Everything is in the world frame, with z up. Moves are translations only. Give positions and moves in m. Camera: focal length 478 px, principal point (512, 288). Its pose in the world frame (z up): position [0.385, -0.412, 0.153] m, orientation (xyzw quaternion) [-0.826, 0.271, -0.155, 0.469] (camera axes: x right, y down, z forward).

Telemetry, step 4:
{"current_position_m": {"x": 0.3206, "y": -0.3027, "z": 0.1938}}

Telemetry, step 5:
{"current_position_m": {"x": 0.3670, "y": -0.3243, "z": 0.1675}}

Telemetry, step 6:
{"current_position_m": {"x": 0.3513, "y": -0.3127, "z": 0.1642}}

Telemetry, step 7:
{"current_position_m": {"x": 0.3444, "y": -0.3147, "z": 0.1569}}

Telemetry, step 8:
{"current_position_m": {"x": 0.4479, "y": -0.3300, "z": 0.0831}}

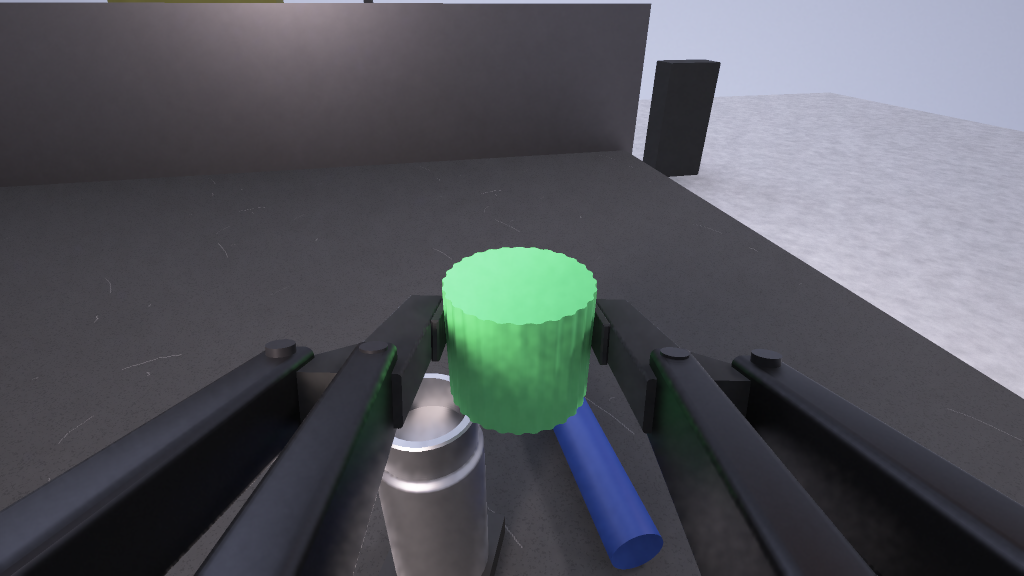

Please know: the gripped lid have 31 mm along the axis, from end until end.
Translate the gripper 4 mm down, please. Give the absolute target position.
{"x": 0.4479, "y": -0.3300, "z": 0.0791}
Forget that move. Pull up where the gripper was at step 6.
{"x": 0.3513, "y": -0.3127, "z": 0.1642}
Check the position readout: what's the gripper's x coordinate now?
0.4479
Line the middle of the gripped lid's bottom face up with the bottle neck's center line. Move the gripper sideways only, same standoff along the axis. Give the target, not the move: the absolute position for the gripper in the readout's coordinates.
{"x": 0.4297, "y": -0.3085, "z": 0.0831}
